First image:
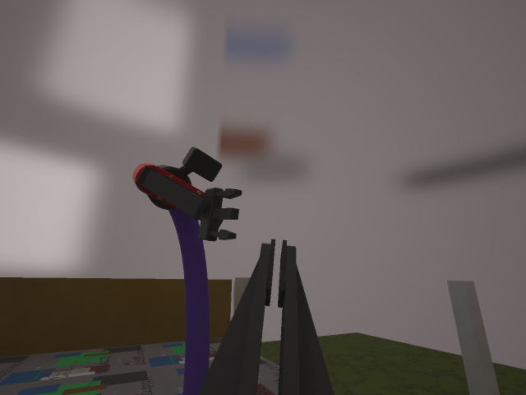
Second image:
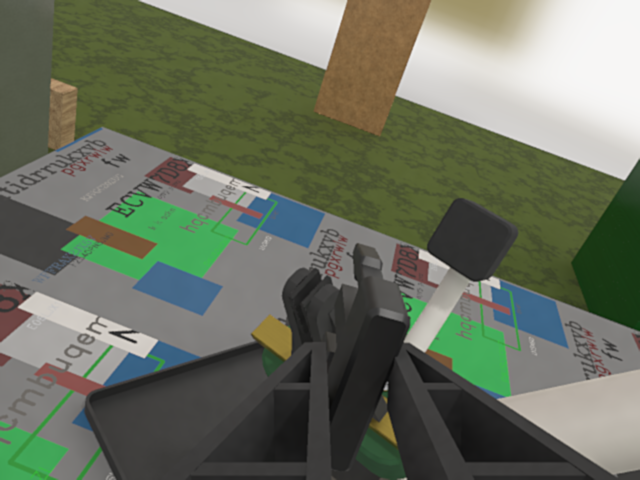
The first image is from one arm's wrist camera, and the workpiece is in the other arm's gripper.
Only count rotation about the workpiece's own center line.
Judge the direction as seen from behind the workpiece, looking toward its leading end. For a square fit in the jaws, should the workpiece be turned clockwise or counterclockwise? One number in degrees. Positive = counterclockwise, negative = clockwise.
17

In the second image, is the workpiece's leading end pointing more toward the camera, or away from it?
away
